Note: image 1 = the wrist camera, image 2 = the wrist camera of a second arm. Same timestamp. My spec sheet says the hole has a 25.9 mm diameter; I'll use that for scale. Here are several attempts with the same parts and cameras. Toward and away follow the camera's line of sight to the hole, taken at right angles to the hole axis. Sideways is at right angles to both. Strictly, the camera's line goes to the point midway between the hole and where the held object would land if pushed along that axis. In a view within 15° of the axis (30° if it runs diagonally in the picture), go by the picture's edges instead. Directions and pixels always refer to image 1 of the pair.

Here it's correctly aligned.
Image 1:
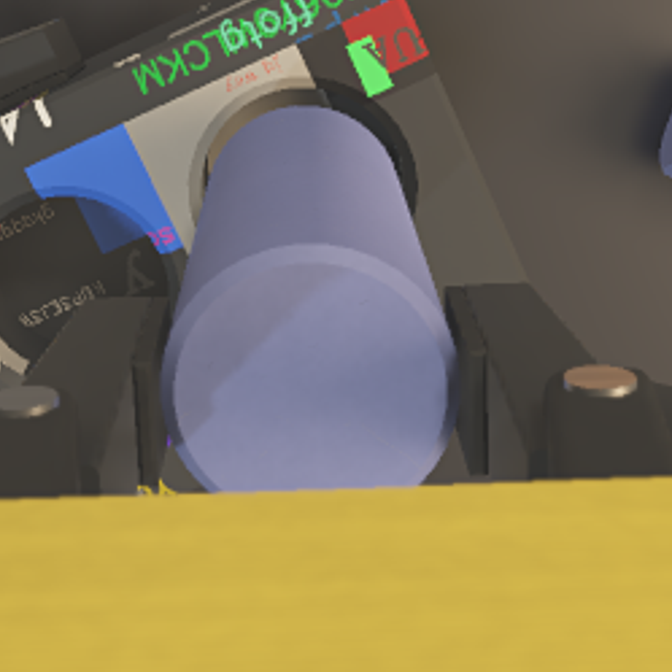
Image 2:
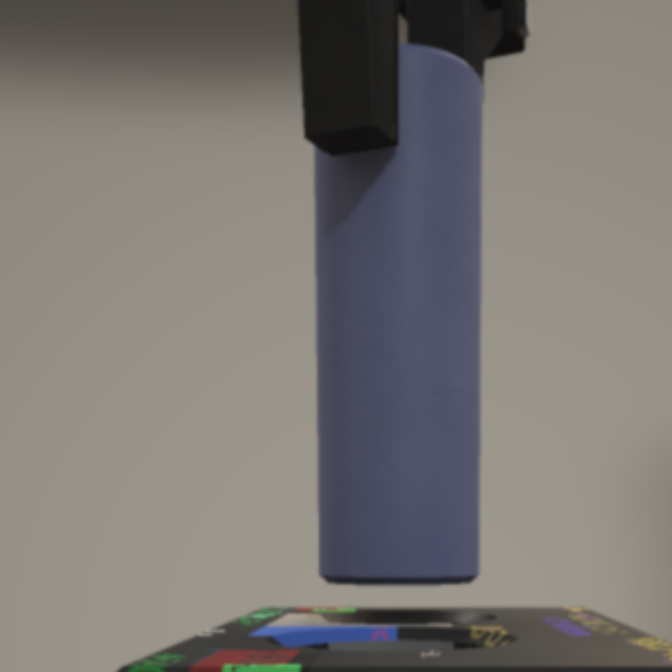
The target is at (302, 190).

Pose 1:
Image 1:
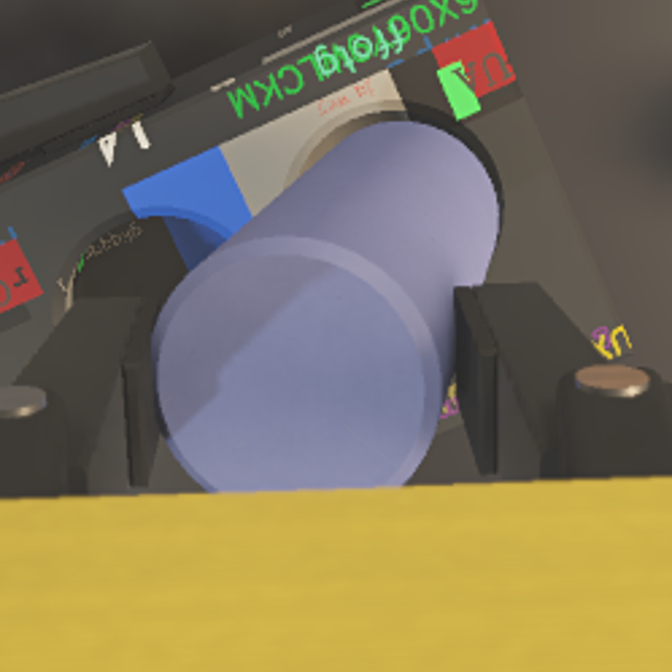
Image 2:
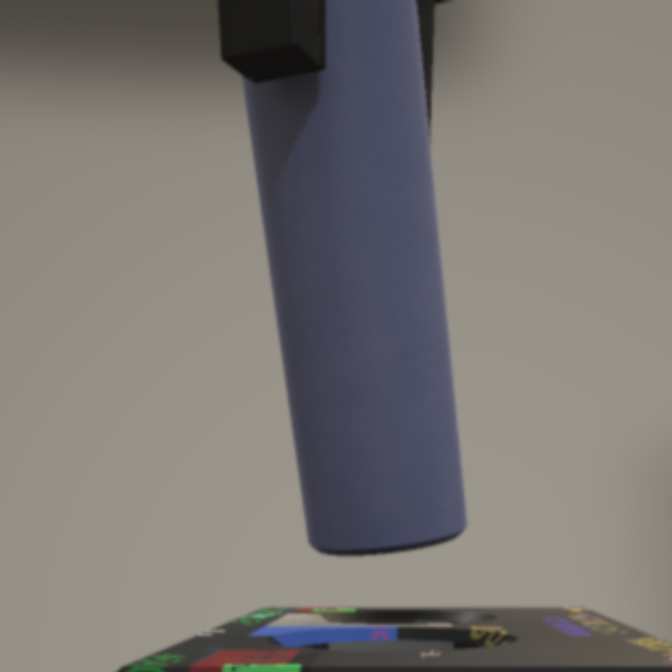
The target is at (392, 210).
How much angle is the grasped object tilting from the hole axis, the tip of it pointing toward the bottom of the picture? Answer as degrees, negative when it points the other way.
1.7
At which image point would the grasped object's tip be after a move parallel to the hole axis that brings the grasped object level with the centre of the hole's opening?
(395, 196)
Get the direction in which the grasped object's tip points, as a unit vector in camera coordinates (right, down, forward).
[0.20, -0.19, 0.96]

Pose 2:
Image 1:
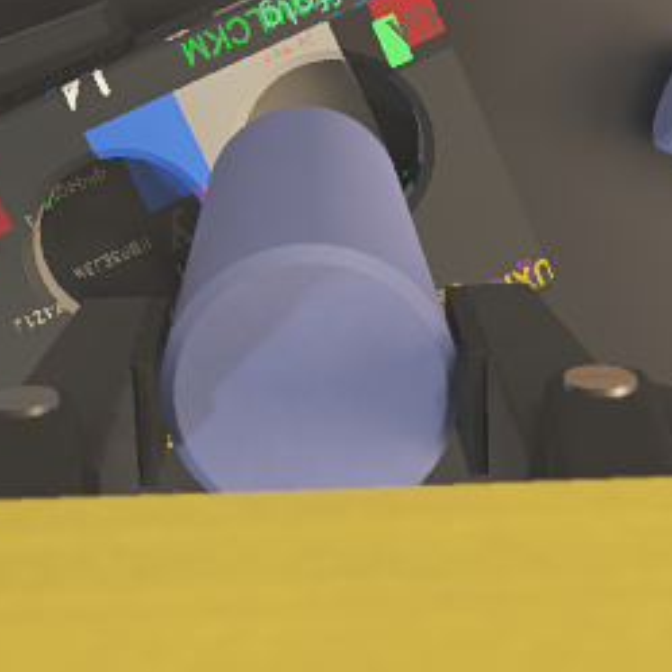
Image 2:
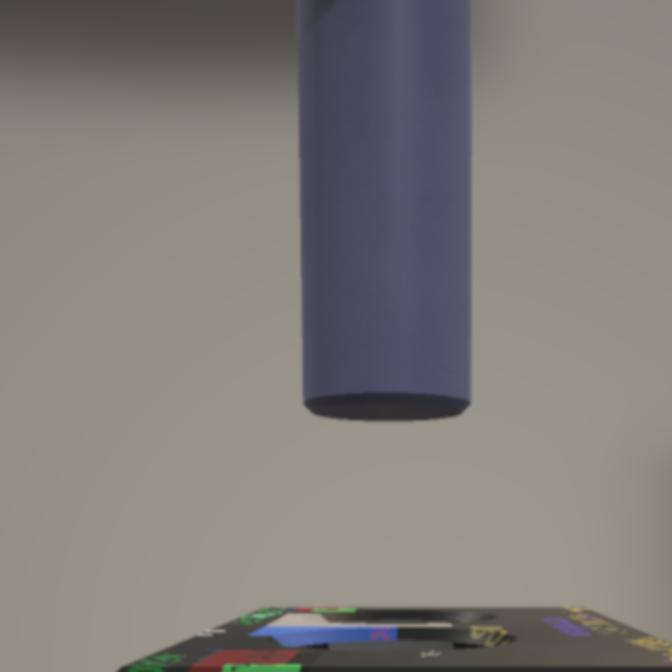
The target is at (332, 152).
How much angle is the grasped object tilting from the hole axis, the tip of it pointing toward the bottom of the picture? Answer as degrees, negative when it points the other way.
0.1
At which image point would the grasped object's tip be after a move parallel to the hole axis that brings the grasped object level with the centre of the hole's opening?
(301, 154)
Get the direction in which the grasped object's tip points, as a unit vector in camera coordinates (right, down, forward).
[0.01, -0.23, 0.97]

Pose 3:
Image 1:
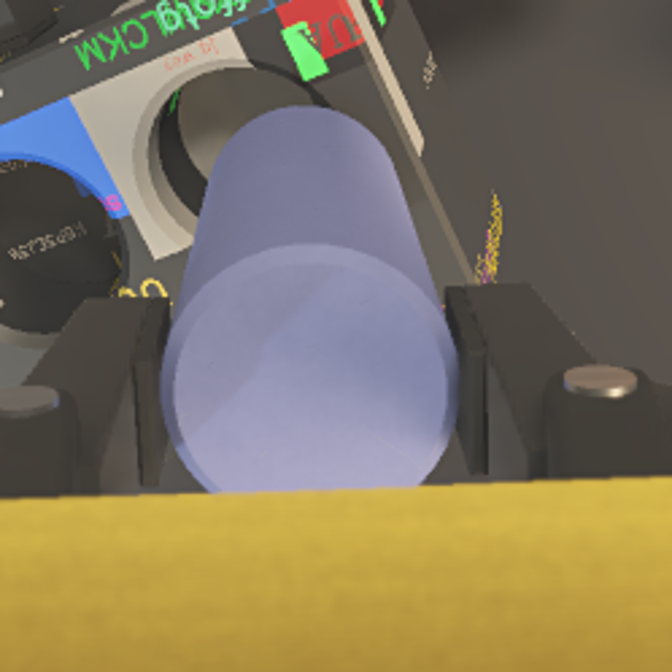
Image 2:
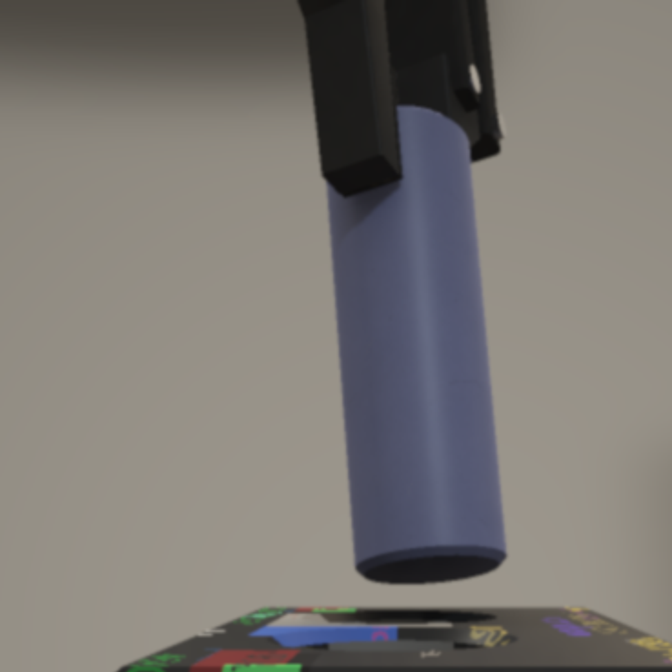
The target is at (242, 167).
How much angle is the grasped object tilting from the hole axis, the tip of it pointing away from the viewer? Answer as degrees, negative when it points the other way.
13.2
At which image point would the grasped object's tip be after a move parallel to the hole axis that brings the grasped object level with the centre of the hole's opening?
(311, 180)
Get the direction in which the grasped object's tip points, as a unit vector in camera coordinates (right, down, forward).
[0.01, -0.23, 0.97]

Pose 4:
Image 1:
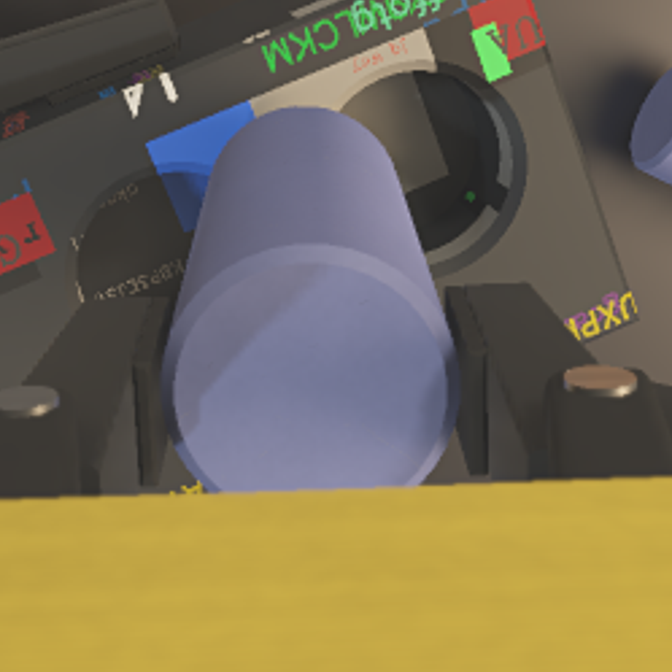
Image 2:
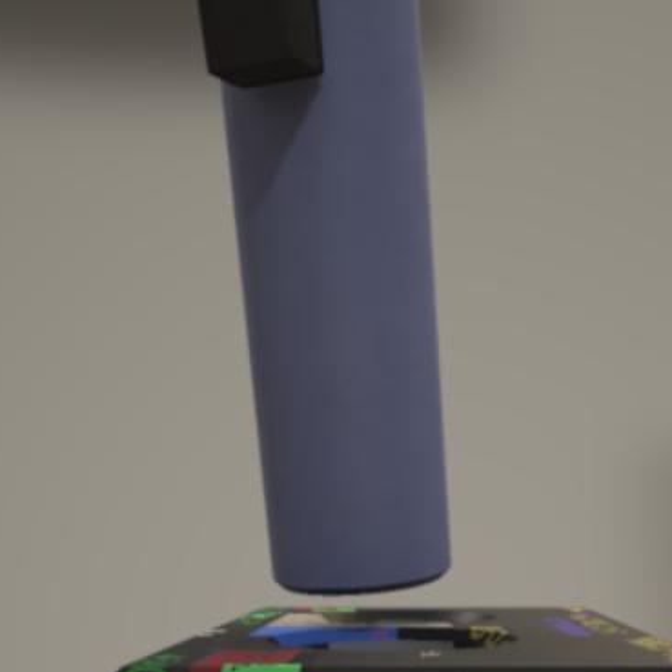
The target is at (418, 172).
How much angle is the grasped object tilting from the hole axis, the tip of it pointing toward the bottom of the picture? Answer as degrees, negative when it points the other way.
0.4
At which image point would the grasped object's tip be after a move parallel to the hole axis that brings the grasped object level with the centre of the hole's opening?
(295, 188)
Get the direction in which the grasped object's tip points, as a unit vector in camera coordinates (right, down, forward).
[0.01, -0.23, 0.97]
